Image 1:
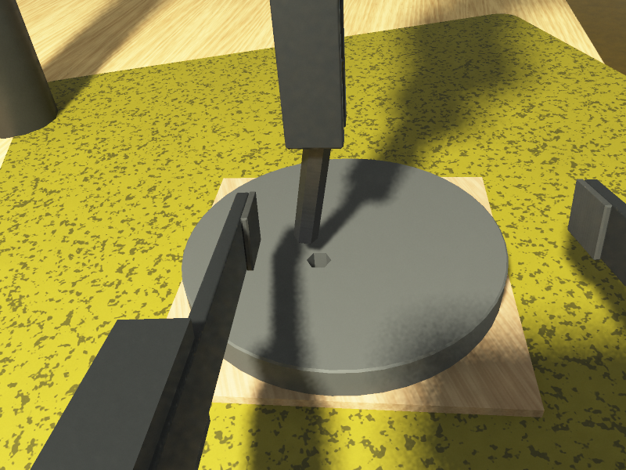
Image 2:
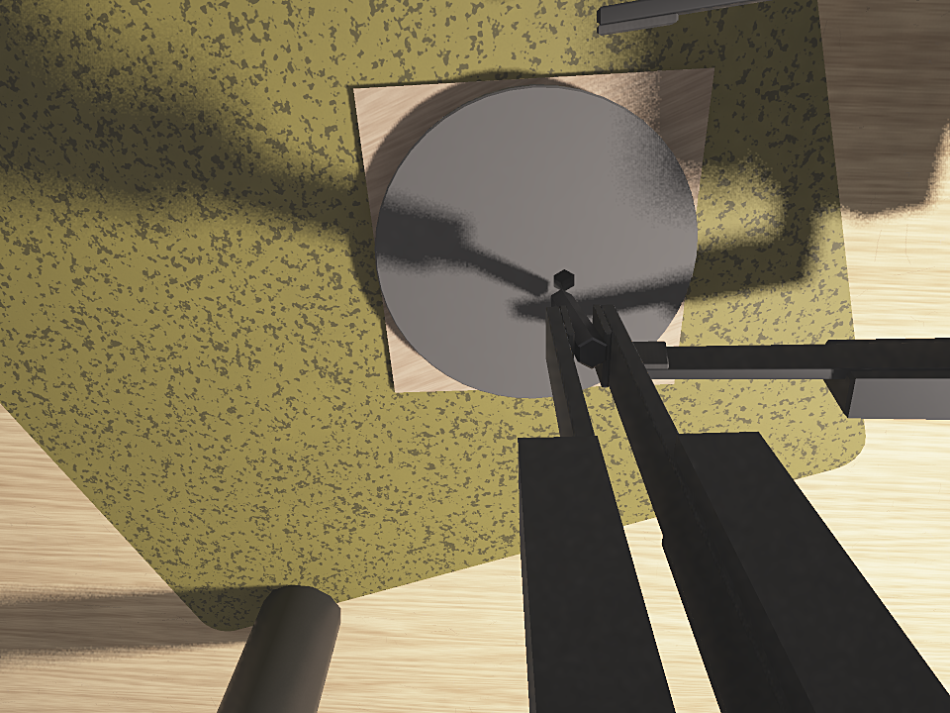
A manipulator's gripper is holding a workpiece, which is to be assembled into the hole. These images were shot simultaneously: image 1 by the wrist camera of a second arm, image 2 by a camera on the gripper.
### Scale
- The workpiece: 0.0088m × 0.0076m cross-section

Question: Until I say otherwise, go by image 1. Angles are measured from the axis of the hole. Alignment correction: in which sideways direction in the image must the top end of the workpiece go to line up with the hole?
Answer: Left
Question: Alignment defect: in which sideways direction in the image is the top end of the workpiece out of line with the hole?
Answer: Right
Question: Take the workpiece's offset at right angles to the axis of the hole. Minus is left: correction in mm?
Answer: 4.1 mm
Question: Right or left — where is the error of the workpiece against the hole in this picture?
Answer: Left
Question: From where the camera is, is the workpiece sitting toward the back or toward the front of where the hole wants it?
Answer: back
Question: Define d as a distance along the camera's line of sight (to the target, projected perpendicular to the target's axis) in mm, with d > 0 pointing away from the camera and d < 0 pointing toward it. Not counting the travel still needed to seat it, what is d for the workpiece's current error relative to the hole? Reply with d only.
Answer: 2.6
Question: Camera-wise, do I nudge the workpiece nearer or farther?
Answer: nearer
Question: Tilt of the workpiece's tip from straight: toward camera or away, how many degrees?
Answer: Away, 2°
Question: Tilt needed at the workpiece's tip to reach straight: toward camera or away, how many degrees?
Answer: Toward, 2°
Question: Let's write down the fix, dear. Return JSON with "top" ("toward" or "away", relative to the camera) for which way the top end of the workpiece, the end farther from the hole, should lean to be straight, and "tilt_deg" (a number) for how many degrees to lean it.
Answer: {"top": "away", "tilt_deg": 2}
